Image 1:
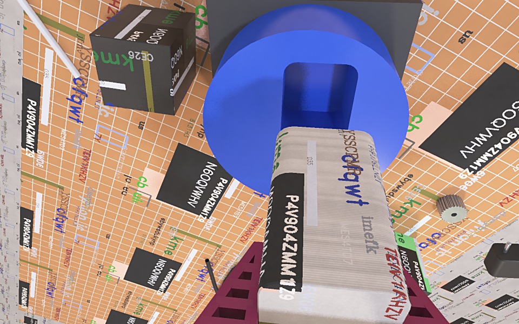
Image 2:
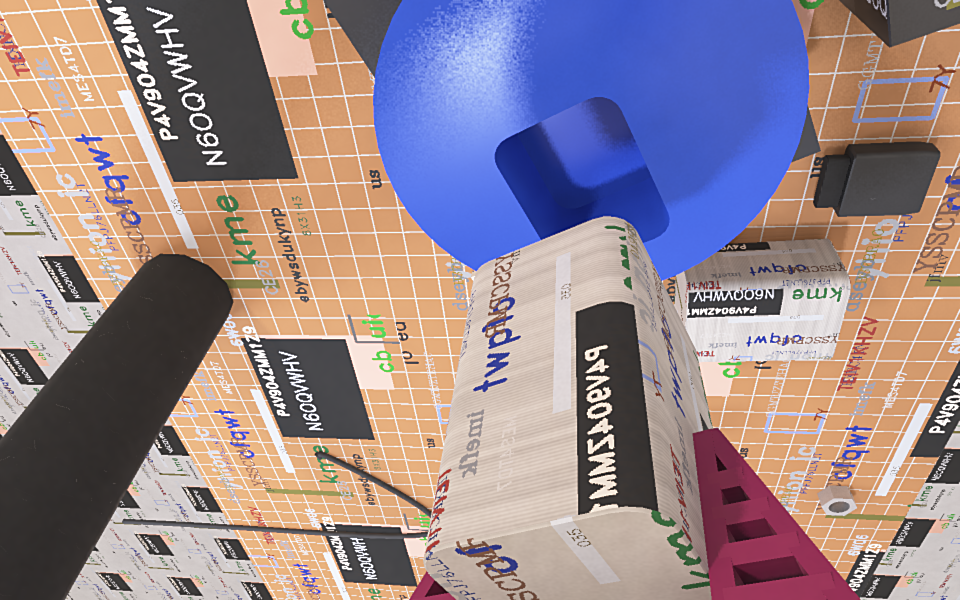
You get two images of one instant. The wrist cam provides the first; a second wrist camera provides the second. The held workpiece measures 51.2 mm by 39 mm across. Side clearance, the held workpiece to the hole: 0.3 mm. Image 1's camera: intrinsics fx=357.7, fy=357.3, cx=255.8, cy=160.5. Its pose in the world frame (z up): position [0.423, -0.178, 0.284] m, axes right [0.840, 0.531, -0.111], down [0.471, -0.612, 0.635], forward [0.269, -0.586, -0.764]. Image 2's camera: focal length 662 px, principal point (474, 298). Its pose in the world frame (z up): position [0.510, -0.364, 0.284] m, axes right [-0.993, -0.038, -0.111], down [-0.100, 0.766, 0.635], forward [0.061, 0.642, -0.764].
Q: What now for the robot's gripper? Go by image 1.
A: It's lined up and straight, so slide it straight in.

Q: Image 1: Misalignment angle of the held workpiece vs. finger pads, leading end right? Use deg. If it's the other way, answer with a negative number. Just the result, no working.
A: 0
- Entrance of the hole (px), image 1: (316, 106)
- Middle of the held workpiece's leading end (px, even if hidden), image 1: (319, 176)
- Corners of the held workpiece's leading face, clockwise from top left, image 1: (278, 125), (375, 131), (353, 217), (274, 211)
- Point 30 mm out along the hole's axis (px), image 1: (317, 137)
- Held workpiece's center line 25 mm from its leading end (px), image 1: (320, 219)
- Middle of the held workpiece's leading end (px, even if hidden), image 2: (588, 320)
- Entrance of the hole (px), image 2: (583, 190)
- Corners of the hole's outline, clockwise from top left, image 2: (485, 148), (611, 87), (676, 230), (561, 273)
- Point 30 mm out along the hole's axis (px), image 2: (585, 247)
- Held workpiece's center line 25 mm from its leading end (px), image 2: (590, 400)
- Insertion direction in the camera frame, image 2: [0.11, -0.64, 0.76]
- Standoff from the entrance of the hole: 59.8 mm
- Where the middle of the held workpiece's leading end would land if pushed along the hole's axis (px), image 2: (584, 191)
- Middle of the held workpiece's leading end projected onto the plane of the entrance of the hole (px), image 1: (316, 105)
